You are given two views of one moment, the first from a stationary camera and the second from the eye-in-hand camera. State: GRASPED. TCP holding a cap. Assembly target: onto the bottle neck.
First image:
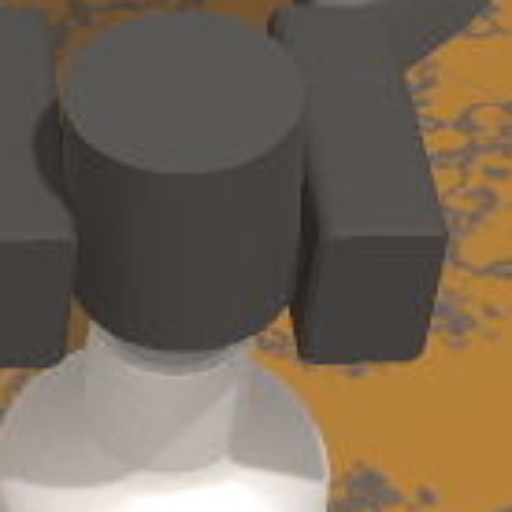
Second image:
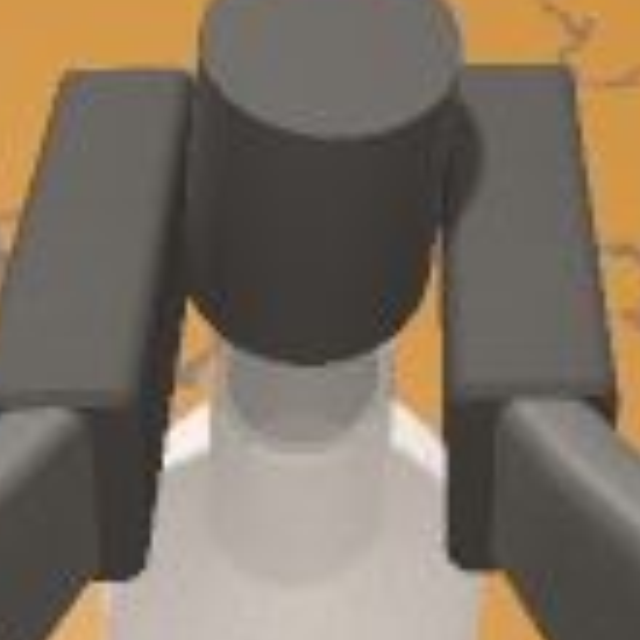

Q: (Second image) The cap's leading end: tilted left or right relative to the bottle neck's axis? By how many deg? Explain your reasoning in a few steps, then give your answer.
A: Leading end at (307, 254)
10 mm back along its center line: (321, 132)
If it were straight, that would be at (313, 131)
The difference has a component of 7.9 px right
At about 15.75 px/mm, that's 7.9 / 15.75 = 0.5 mm
Its upper end leans asin(0.5 / 10) = 3° that way, so its leading end points left
Answer: Left, 3°

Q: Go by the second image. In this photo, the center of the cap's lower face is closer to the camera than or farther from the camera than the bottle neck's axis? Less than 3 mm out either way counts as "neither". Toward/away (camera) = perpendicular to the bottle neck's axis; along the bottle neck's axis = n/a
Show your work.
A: The second image: leading end at (307, 254), bottle neck at (303, 370)
The first image: leading end at (182, 270), bottle neck at (171, 315)
Let g be the gap along the axis, d the offset away from the second image's camera, and s the offset to the right in the second image
s ≈ -0.1 mm
In the second image it looks 6.4 mm out along the axis: 0.64 g + 0.77 d = 6.4
In the first image it looks 3.3 mm out along the axis: 0.69 g - 0.71 d - 0.14 s = 3.3
Solving: g = 7.2 mm, d = 2.3 mm
Answer: neither

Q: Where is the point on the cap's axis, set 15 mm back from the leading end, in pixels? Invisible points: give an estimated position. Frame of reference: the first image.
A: (182, 117)

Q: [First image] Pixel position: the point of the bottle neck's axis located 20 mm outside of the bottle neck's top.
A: (185, 117)

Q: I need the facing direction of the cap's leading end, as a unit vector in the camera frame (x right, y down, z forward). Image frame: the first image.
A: [0.04, 0.77, 0.64]

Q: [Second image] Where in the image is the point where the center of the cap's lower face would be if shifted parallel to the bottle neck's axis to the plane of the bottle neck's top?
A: (303, 338)

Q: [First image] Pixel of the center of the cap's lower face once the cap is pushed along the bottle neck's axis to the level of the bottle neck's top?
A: (177, 339)

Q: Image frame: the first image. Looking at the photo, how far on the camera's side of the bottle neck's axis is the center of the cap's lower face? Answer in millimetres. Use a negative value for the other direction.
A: 2.3

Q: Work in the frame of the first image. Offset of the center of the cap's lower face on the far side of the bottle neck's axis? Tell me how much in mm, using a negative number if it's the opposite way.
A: -2.3

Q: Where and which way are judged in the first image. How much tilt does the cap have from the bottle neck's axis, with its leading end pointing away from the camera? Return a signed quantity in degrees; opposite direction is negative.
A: 0
